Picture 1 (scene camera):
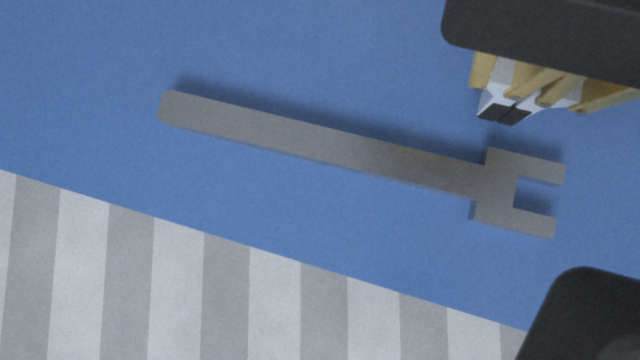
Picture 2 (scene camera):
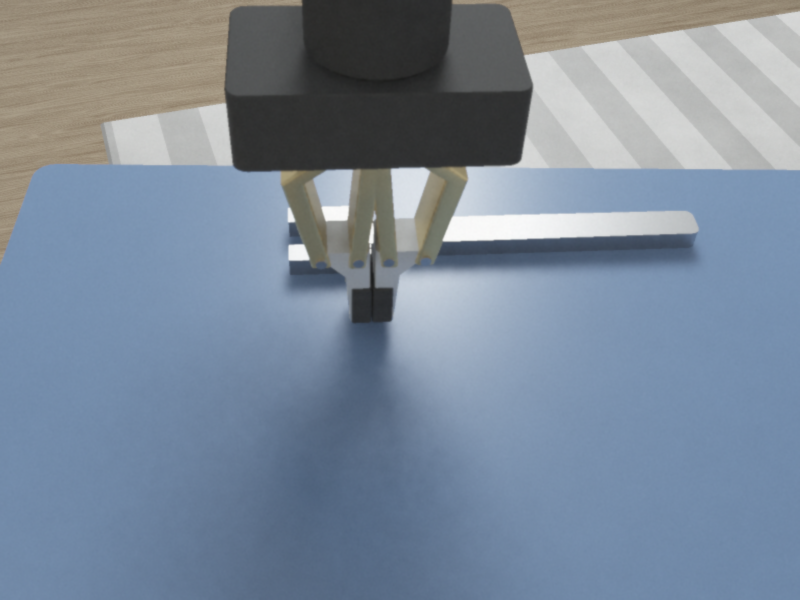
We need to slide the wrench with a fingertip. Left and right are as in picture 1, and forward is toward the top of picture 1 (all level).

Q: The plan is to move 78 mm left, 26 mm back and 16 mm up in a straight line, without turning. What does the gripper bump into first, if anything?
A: Nothing
